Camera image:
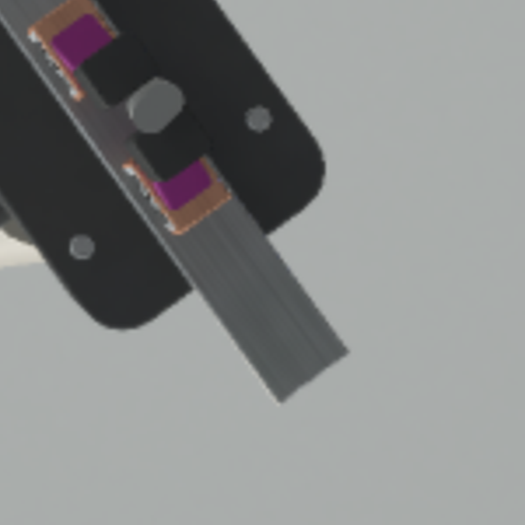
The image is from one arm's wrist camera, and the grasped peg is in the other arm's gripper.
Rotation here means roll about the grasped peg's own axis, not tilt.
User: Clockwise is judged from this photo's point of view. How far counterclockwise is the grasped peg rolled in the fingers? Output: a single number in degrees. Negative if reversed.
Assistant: 10

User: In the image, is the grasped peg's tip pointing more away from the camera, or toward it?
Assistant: toward

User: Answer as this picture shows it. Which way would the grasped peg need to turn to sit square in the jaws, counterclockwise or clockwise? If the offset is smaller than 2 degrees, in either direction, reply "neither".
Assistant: clockwise

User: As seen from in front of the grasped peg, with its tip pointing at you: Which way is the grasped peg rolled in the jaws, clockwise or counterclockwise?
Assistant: counterclockwise
